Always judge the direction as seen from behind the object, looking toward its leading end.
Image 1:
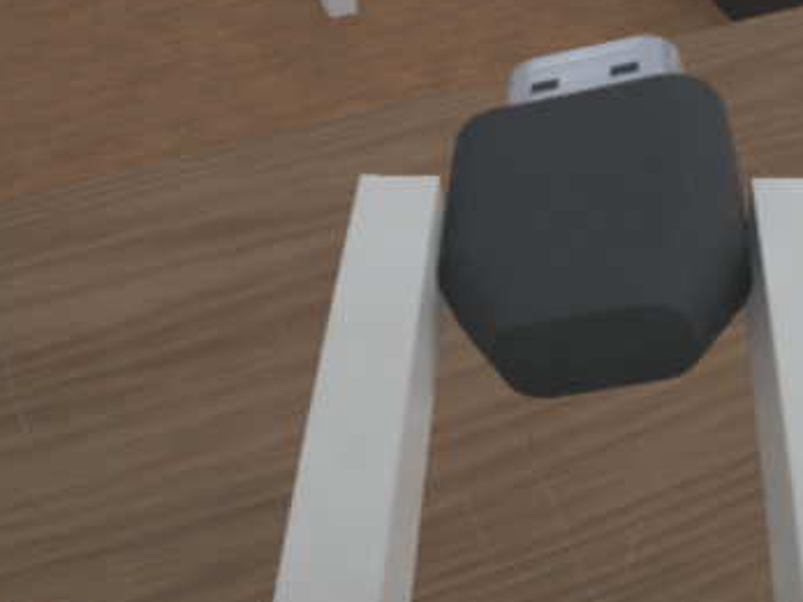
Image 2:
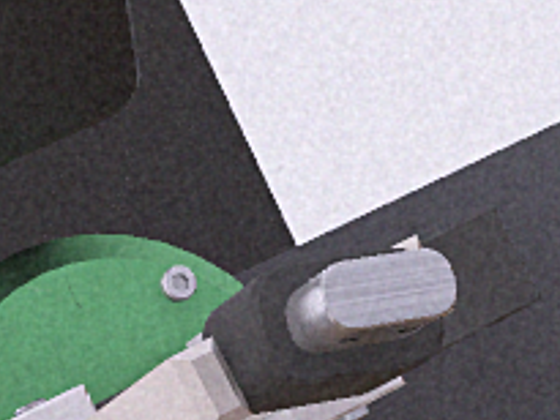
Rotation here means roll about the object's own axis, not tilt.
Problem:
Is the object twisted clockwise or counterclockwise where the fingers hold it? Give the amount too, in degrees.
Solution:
Counterclockwise, 16°
